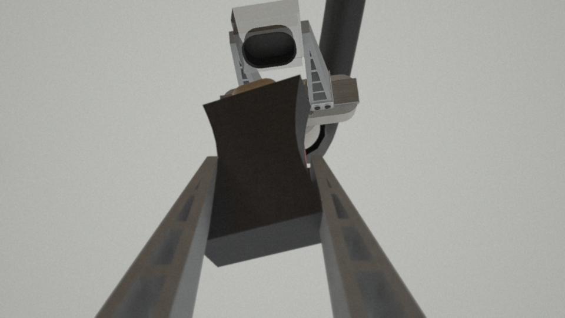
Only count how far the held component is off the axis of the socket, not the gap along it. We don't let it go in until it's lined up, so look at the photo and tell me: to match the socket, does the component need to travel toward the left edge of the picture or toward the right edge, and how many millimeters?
Toward the right edge, 5.7 mm

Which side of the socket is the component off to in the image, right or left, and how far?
Left, 5.7 mm

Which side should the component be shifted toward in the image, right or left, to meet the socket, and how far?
Right, 5.7 mm

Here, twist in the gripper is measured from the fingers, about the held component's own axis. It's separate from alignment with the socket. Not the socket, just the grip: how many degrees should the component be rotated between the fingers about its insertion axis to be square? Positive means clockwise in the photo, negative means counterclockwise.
18°

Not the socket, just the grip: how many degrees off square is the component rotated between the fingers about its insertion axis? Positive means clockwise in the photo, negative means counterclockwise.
-18°

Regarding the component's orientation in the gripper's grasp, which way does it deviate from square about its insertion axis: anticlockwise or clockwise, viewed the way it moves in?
Anticlockwise

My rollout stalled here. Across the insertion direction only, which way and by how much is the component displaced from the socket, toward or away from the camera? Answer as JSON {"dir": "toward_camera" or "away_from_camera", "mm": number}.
{"dir": "away_from_camera", "mm": 2.8}

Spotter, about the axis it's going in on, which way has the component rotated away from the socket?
Counterclockwise

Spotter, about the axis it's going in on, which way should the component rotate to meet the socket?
Clockwise

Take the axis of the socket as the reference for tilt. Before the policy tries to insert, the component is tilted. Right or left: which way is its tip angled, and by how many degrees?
Left, 4 degrees

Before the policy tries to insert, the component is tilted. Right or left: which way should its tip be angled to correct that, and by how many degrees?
Right, 4 degrees

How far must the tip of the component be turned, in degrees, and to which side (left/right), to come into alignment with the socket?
4 degrees, right
